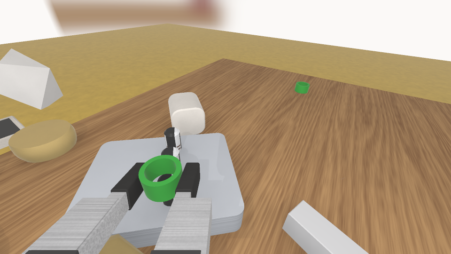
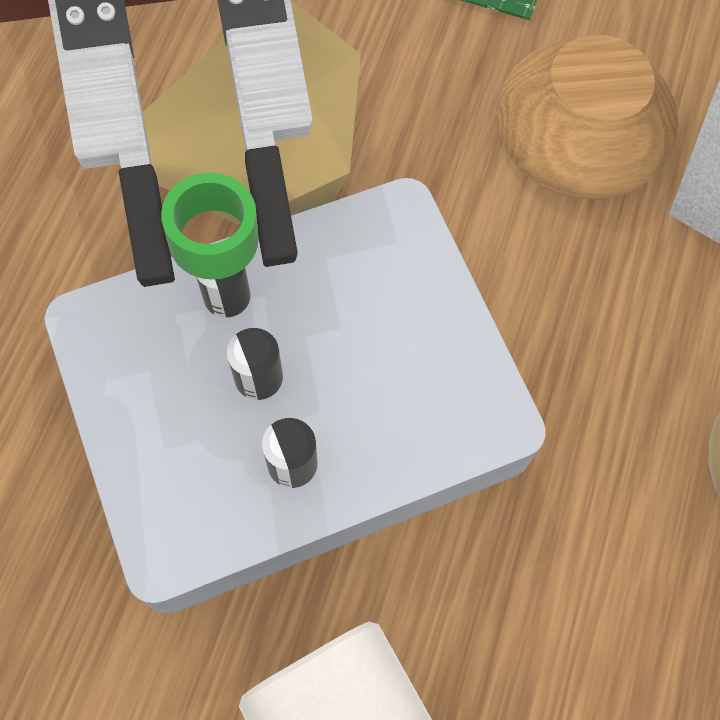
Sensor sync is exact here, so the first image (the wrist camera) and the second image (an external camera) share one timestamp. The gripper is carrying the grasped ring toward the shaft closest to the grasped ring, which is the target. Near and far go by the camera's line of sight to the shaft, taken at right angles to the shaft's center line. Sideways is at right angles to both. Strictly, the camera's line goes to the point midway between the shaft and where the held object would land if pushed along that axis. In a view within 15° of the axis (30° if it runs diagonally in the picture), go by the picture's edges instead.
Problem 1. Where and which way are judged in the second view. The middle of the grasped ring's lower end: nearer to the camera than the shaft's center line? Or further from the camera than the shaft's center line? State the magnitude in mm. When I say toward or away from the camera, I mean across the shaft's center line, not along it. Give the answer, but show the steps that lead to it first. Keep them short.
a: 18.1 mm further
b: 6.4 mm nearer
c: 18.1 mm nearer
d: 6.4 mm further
The second view: leading end at x=213, y=239, shaft at x=218, y=262
The first view: leading end at x=164, y=184, shaft at x=167, y=178
Let g be the gap along the axis, d the offset away from the second view's camera, and s the offset to the right in the second view
s ≈ 0.3 mm
In the second view it looks 6.3 mm out along the axis: 0.47 g + 0.88 d = 6.3
In the first view it looks -3.5 mm out along the axis: 0.66 g - 0.71 d + 0.24 s = -3.5
Solving: g = 1.5 mm, d = 6.4 mm
Answer: d
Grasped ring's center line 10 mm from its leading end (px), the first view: x=161, y=174
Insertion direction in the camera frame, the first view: [-0.04, 0.82, 0.58]
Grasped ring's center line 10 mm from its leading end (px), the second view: x=210, y=221
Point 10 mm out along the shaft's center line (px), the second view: x=213, y=245
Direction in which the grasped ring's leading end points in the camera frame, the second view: [-0.05, 0.37, 0.93]
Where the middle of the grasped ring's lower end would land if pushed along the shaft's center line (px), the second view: x=214, y=242
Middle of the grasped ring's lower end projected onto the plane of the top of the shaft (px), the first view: x=165, y=186

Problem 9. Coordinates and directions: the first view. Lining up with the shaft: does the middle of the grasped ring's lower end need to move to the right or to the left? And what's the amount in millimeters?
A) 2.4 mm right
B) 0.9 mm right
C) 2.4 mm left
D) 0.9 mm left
A
